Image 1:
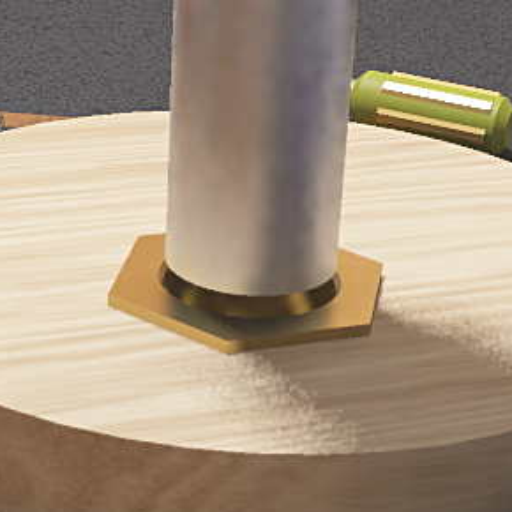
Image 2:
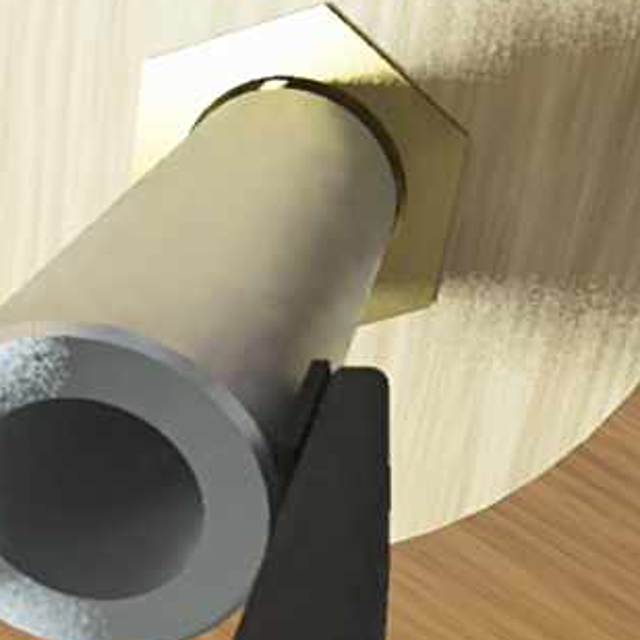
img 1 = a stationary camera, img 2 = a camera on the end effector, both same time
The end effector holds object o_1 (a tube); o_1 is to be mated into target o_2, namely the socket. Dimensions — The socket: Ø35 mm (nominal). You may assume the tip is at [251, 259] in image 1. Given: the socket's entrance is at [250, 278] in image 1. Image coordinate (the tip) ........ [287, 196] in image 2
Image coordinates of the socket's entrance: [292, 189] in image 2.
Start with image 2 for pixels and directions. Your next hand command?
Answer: It's lined up and straight, so push it straight in.
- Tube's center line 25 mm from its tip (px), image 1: [258, 142]
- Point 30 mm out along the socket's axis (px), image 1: [258, 137]
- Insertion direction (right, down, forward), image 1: [-0.09, 0.88, 0.47]
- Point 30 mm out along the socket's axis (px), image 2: [250, 252]
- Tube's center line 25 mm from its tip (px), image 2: [252, 250]
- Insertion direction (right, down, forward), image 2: [0.03, -0.40, 0.91]
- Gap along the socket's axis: 4.1 mm
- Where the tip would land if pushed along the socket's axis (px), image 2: [292, 189]
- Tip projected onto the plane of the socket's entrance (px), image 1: [250, 277]

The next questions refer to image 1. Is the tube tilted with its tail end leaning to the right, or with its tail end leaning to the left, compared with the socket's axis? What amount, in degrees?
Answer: 0.1 degrees right
